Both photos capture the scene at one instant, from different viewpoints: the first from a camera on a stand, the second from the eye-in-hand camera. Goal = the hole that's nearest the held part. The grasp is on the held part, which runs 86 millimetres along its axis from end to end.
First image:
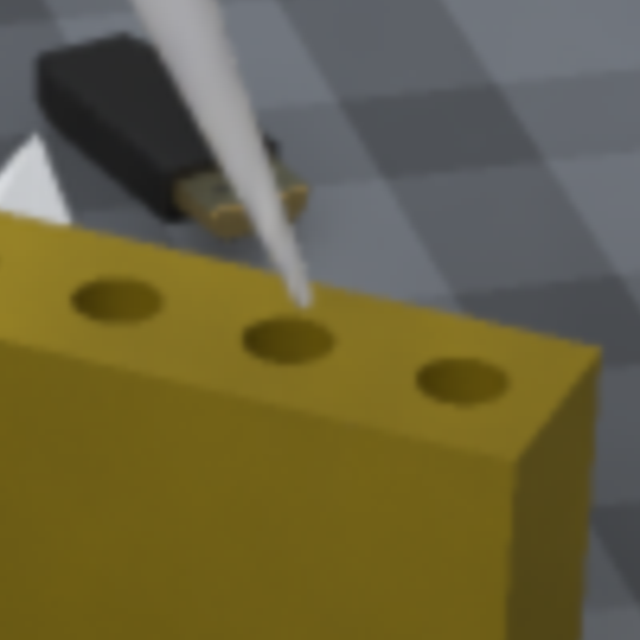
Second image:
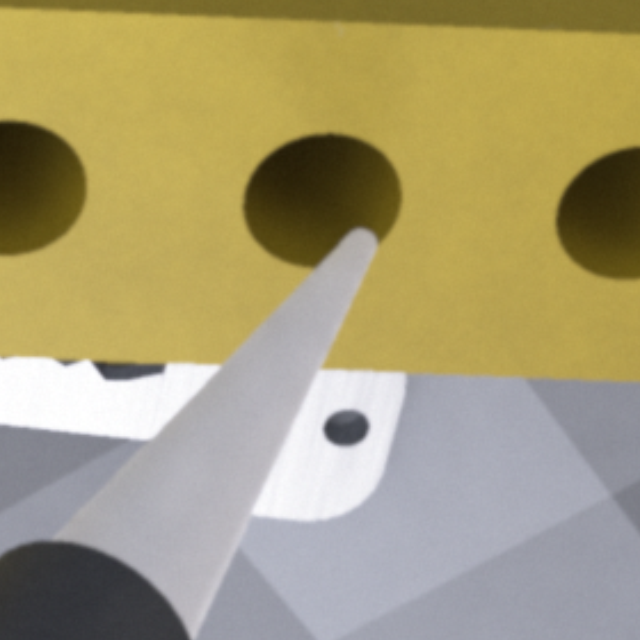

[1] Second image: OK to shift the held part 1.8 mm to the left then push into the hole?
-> Not yet. Tilt the held part's tail end 25.0° to the right and 10.0° further from the camera, pivoting on its tip. Then make that move, and push it straight in.
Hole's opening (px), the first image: (288, 340)
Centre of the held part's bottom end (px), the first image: (306, 303)
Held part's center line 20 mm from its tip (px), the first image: (230, 129)
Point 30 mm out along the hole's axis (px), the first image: (297, 78)
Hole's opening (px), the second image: (322, 201)
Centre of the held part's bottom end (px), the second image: (362, 241)
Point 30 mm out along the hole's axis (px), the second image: (399, 510)
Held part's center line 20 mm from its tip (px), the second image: (245, 412)
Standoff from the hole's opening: 4.7 mm
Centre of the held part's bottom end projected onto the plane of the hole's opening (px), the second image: (351, 200)
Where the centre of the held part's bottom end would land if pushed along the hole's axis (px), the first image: (304, 343)
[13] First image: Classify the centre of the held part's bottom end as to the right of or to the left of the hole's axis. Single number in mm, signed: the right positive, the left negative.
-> 1.7
